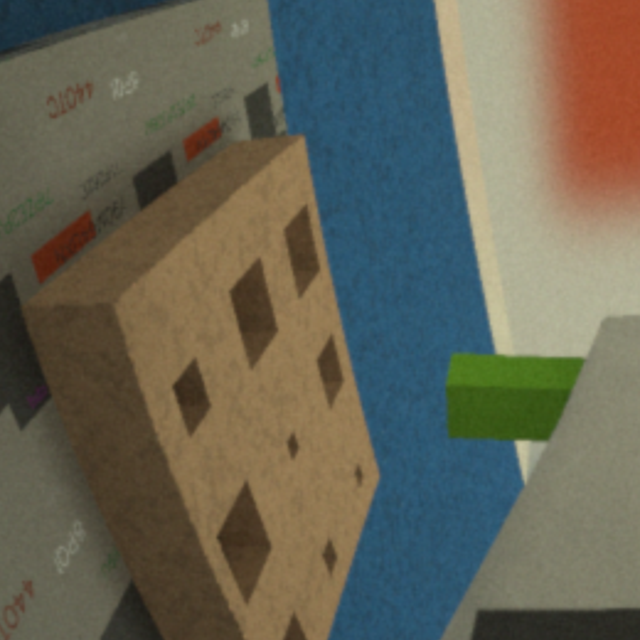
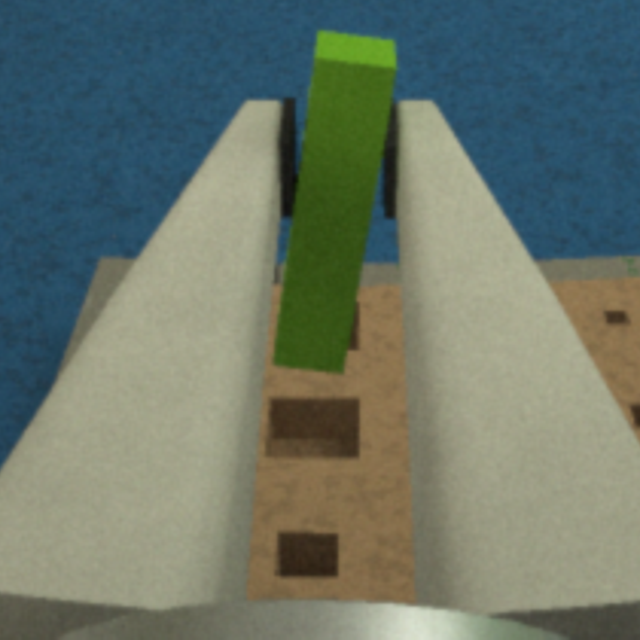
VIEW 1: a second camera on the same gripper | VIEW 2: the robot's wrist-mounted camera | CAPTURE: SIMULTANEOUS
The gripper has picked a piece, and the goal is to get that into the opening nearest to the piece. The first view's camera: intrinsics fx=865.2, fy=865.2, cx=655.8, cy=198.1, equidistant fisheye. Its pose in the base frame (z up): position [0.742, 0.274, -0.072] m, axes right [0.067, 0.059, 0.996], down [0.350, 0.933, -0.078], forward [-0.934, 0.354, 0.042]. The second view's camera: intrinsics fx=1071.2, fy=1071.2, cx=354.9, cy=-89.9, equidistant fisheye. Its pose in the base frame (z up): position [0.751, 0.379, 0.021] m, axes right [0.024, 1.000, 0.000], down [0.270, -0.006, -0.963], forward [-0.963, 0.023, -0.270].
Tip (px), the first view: (449, 394)
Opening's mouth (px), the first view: (192, 396)
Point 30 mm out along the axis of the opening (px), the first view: (309, 394)
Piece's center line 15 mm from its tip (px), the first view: (519, 397)
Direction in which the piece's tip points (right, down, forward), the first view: [-0.99, -0.04, -0.13]
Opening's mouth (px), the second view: (307, 554)
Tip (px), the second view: (308, 349)
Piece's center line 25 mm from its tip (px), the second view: (326, 241)
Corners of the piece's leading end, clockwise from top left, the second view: (276, 325), (343, 334), (343, 374), (272, 365)
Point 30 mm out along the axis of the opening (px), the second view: (303, 465)
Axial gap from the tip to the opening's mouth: 61.8 mm
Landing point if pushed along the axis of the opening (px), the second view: (315, 552)
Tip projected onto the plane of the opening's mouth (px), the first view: (195, 402)
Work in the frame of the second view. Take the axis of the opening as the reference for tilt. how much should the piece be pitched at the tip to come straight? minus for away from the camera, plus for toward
-2°
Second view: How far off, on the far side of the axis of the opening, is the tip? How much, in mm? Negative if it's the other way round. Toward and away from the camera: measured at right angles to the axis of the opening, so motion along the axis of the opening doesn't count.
0.4
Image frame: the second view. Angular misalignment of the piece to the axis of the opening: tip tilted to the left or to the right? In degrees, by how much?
8 degrees left
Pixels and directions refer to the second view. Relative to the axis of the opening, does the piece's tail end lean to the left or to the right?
Right
